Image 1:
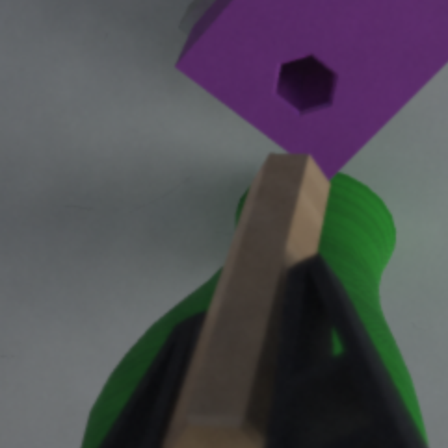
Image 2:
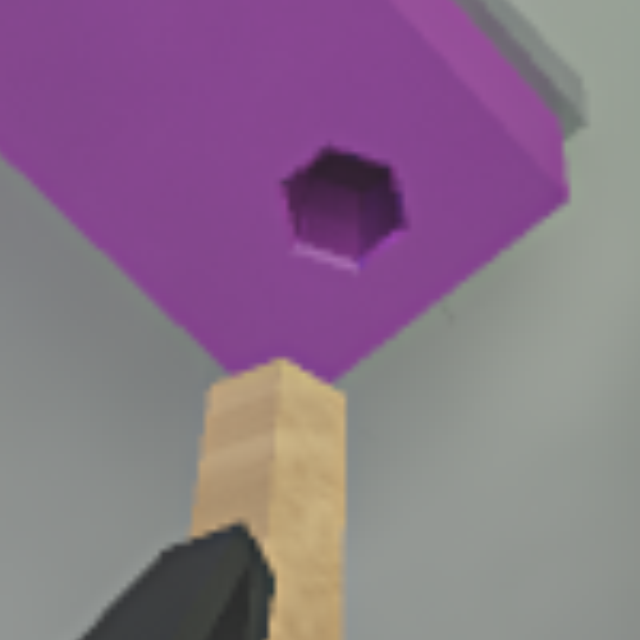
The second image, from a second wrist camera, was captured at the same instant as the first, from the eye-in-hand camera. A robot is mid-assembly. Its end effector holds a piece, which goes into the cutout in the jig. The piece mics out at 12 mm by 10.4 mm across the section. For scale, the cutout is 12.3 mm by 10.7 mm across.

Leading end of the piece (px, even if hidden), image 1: (291, 180)
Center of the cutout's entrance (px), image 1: (304, 85)
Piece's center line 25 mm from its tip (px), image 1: (264, 283)
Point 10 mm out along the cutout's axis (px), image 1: (302, 106)
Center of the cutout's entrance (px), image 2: (342, 208)
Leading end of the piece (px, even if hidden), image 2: (276, 417)
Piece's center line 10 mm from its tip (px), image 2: (270, 496)
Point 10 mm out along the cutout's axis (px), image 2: (336, 251)
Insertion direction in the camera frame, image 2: [-0.02, -0.45, 0.89]
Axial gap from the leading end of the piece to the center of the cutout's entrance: 42 mm
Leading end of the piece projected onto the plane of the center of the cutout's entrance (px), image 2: (316, 205)
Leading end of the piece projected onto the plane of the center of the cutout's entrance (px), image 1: (304, 72)
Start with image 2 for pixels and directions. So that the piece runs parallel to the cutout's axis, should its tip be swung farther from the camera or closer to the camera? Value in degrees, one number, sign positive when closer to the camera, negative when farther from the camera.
-4.8
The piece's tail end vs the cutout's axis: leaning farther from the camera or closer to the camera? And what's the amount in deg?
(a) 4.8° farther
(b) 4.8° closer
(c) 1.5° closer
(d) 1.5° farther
a
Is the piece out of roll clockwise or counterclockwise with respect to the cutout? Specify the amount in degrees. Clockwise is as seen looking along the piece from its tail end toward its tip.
17.6° clockwise
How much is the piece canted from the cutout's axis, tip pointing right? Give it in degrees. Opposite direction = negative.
-3.4
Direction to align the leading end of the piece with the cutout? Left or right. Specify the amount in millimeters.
3 mm right
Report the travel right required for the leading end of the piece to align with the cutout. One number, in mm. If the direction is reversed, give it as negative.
+3
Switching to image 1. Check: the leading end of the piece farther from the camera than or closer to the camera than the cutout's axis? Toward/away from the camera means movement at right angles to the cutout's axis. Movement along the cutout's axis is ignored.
Closer
